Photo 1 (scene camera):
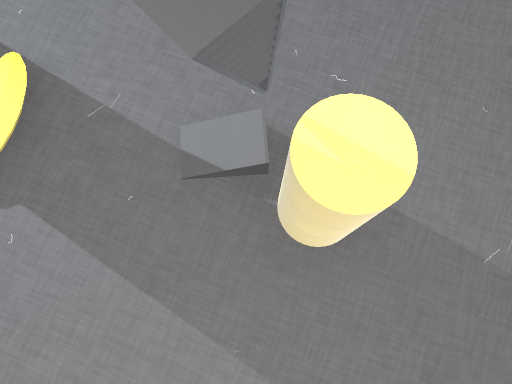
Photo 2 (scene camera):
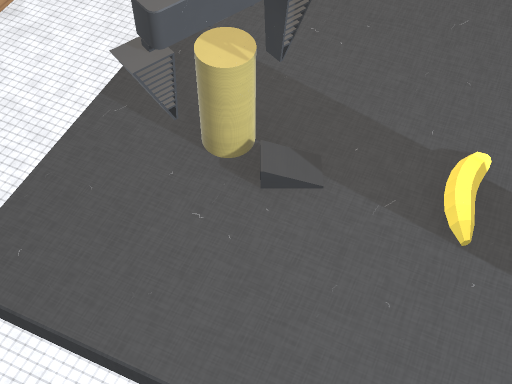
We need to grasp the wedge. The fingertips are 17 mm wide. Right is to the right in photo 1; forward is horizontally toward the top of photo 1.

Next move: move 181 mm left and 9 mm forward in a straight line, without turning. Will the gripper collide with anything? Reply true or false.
false
